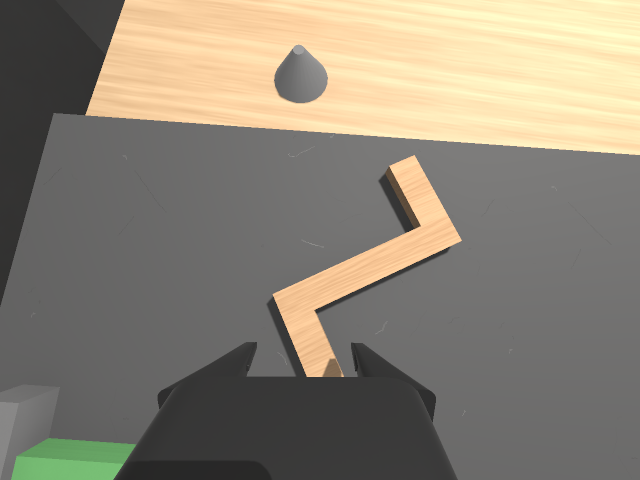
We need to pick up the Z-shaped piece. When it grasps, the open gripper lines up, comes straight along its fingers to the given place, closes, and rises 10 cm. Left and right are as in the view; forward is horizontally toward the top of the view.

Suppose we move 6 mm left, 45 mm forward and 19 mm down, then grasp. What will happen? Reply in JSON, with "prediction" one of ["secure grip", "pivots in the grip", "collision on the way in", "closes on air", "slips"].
{"prediction": "closes on air"}

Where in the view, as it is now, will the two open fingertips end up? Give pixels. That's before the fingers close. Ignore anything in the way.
[257, 274] and [338, 274]
